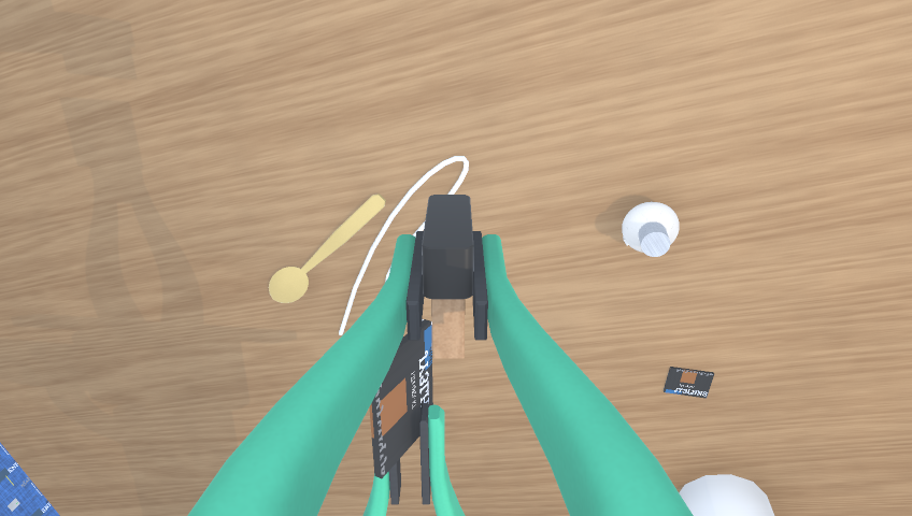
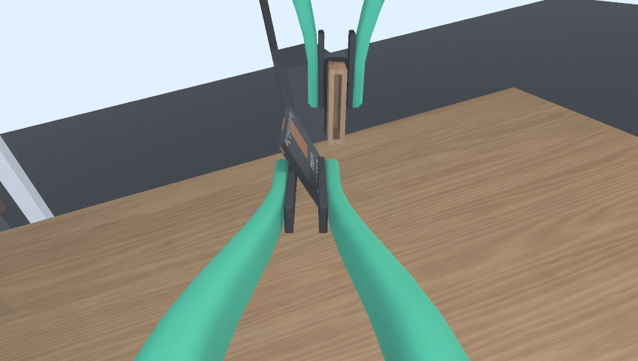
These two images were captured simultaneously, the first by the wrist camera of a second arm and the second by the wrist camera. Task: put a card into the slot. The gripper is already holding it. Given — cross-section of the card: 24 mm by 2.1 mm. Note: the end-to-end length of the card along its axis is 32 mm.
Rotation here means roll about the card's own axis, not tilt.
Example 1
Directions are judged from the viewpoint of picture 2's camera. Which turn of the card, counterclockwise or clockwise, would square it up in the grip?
clockwise
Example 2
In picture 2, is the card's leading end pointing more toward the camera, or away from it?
away
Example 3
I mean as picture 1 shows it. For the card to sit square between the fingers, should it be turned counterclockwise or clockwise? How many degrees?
29.3° counterclockwise
